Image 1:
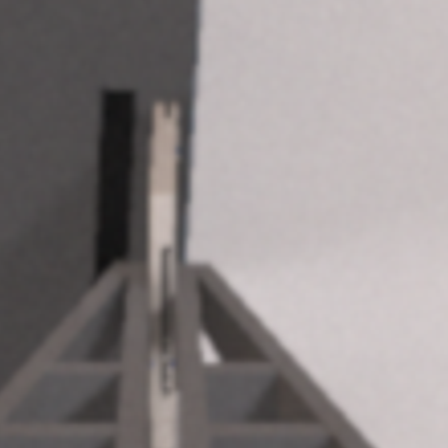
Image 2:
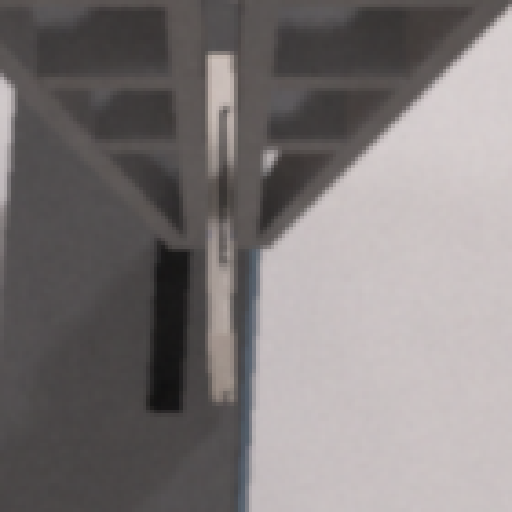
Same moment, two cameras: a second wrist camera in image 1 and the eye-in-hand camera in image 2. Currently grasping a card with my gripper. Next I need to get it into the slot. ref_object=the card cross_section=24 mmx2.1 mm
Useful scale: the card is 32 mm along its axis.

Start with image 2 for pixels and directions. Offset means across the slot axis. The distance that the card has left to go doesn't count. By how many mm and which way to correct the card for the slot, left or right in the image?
6 mm left
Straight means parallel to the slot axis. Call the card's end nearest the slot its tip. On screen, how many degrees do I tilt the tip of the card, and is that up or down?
3°, up
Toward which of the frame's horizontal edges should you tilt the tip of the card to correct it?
Toward the top edge
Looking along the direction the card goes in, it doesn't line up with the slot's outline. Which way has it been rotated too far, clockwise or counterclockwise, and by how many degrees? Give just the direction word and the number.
counterclockwise 3
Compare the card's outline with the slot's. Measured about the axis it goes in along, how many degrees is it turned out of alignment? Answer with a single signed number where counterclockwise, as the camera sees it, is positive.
+3 degrees
